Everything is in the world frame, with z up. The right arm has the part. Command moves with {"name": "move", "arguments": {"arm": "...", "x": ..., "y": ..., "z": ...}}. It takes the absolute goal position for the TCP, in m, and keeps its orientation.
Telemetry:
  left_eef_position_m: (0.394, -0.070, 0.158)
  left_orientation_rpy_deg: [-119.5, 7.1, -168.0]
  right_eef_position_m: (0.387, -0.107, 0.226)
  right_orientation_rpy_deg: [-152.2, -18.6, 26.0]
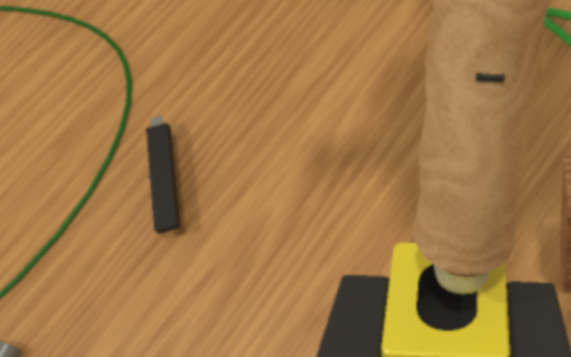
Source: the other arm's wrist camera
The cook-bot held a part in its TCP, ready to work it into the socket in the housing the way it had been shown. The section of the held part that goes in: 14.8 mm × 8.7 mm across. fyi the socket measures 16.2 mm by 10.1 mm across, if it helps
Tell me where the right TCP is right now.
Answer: (0.387, -0.107, 0.226)
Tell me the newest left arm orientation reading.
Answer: [-119.5, 7.1, -168.0]
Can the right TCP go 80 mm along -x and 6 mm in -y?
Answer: {"name": "move", "arguments": {"arm": "right", "x": 0.307, "y": -0.113, "z": 0.226}}
